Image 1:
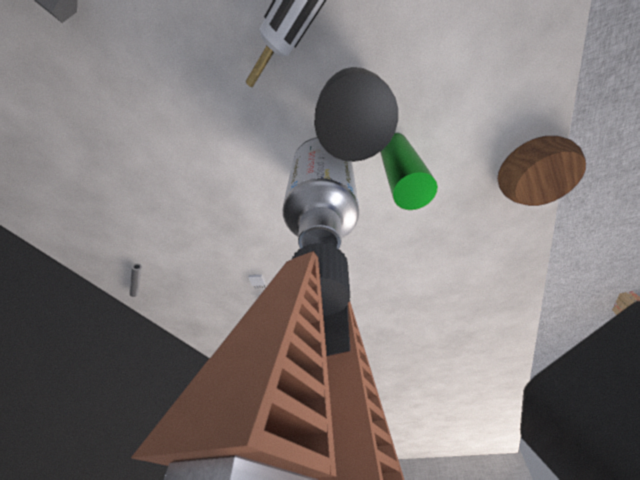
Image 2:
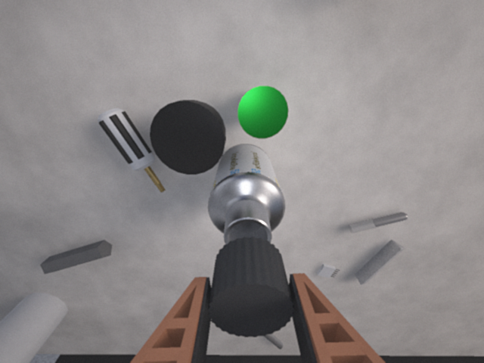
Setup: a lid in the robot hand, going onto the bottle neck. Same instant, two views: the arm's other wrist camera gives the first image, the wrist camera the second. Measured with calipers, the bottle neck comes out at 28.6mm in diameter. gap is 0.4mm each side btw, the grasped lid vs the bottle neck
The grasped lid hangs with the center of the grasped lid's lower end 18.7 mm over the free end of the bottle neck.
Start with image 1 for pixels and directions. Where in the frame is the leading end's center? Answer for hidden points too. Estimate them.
x=319, y=264

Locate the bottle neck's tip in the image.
x=319, y=243

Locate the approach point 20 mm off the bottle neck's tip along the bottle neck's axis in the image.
x=318, y=265

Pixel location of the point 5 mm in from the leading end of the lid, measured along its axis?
x=319, y=270

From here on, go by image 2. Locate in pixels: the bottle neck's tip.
x=247, y=238

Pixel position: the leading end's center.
x=248, y=263

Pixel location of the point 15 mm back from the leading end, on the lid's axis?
x=250, y=290

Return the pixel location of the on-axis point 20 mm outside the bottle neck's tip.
x=248, y=265

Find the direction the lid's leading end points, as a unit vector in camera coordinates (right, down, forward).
[0.00, -0.43, 0.90]

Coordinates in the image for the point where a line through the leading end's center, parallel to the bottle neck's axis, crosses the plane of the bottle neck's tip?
x=247, y=237

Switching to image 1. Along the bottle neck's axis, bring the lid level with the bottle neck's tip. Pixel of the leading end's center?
x=320, y=242

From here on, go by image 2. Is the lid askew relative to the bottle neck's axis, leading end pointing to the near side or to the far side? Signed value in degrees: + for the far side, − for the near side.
0
